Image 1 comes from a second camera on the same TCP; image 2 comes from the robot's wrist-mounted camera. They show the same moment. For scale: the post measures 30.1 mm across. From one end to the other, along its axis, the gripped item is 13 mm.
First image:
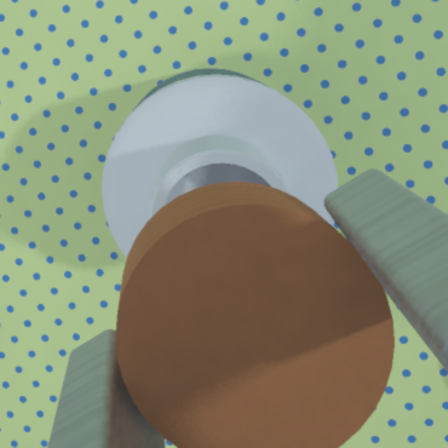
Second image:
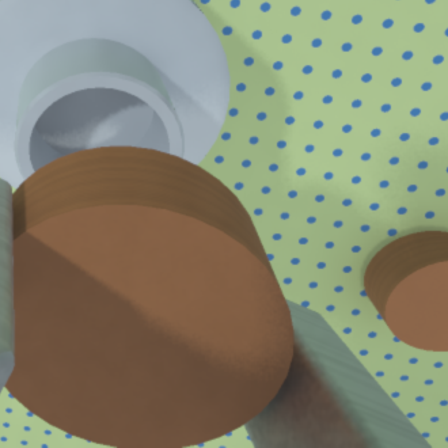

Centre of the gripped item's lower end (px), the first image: (235, 294)
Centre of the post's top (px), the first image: (222, 222)
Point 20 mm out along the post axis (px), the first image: (230, 263)
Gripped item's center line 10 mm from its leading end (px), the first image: (248, 328)
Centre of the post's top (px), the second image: (98, 150)
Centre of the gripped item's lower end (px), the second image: (122, 260)
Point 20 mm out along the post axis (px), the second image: (109, 221)
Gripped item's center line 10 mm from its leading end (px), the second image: (126, 317)
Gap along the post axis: 29.0 mm
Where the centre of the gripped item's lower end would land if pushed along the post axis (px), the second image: (102, 147)
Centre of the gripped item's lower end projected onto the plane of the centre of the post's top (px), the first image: (223, 227)
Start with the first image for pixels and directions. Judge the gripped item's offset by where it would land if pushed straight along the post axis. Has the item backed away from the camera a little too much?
Yes
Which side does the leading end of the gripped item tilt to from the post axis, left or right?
Left
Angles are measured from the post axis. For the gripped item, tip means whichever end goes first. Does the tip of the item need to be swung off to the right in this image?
Yes.
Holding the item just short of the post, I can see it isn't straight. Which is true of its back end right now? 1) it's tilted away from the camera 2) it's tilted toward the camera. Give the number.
2
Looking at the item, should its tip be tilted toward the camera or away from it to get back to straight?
toward
